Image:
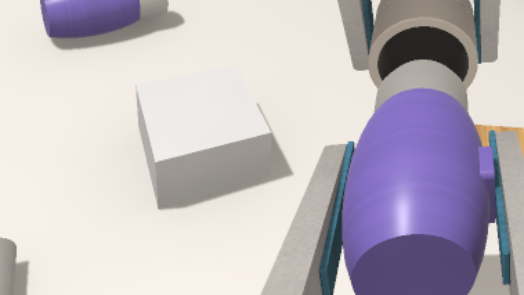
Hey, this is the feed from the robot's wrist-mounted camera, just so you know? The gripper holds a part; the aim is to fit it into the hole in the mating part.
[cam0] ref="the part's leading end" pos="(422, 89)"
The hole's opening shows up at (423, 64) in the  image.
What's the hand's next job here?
Shift the part 0.7 mm toward the viewer. Then guide it straight in.
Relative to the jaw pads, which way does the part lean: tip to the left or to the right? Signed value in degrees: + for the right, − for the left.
0
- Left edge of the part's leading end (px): (386, 89)
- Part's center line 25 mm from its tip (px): (419, 155)
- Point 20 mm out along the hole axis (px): (421, 110)
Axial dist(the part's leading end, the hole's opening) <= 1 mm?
No
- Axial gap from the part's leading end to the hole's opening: 10.2 mm
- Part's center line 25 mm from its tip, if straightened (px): (420, 155)
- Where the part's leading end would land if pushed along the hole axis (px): (423, 67)
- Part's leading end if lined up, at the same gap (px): (422, 87)
